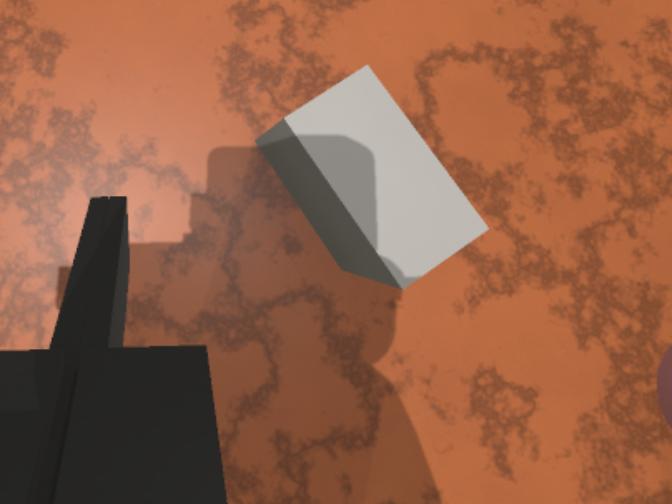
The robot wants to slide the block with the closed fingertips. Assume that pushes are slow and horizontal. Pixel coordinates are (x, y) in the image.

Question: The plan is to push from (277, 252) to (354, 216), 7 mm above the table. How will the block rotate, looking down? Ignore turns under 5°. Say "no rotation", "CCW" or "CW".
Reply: CCW
